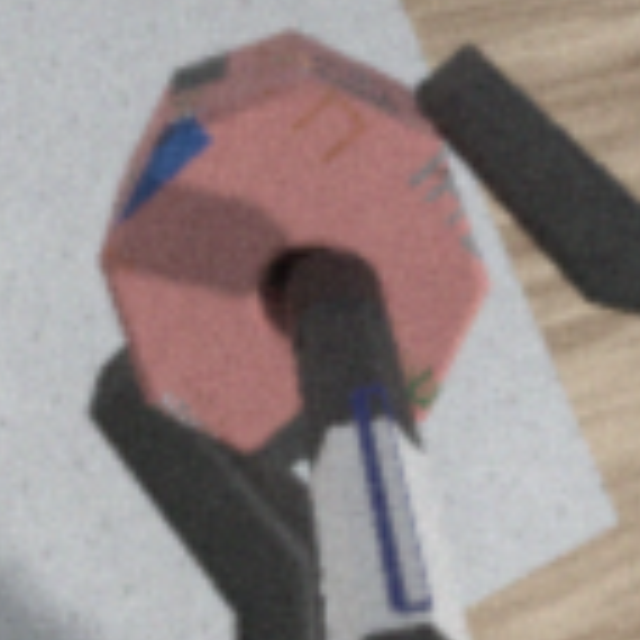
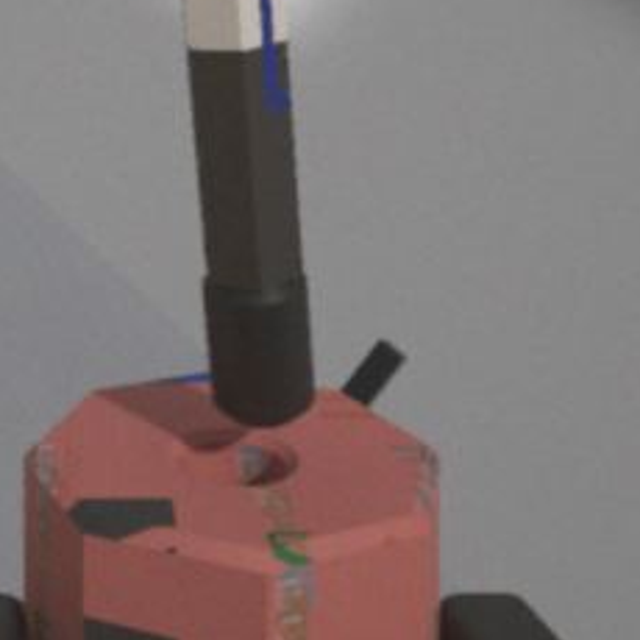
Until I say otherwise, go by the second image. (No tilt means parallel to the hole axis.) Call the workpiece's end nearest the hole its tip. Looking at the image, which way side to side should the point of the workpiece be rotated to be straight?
Left
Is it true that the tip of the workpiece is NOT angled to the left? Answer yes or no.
yes
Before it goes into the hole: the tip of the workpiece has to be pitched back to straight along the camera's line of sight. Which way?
Toward the lens
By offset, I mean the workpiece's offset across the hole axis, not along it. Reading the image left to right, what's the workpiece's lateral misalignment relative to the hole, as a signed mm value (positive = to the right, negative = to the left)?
+2.2 mm
